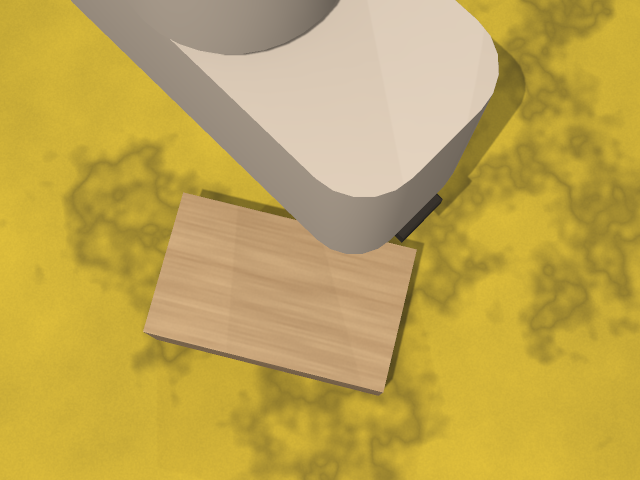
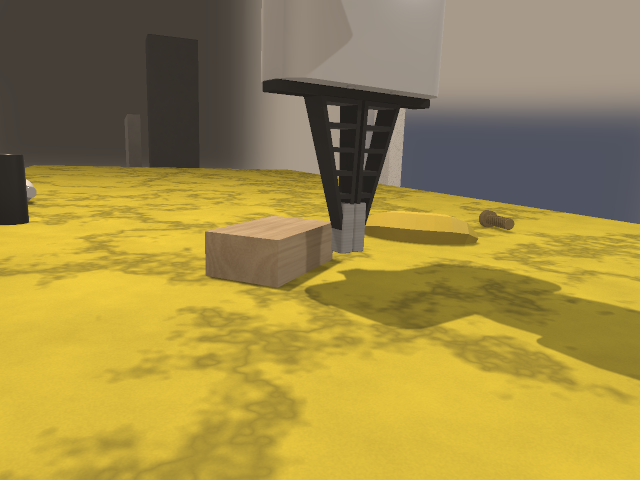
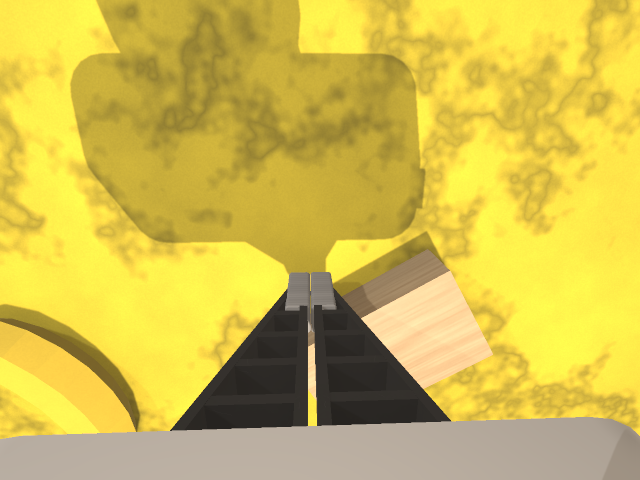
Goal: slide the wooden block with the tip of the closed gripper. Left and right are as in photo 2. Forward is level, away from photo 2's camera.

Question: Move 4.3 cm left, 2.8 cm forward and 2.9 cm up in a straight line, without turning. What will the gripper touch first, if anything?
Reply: The wooden block
